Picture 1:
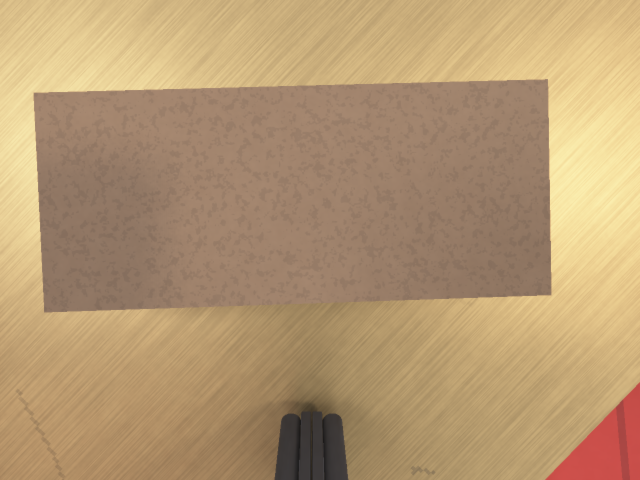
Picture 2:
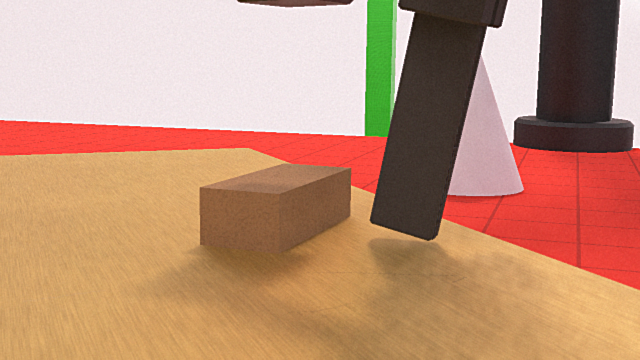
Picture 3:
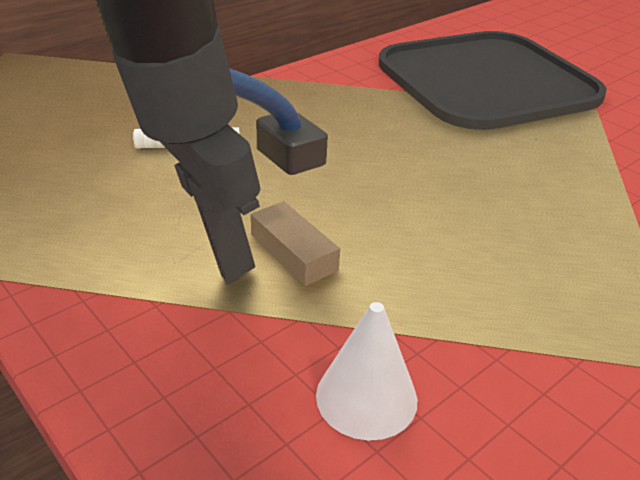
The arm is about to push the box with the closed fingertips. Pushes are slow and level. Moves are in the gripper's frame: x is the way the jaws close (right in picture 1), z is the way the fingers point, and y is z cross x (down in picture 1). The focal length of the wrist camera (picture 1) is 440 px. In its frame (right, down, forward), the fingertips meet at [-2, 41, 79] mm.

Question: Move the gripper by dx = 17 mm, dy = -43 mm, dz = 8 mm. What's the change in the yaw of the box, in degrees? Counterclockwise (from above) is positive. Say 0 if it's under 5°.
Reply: 32
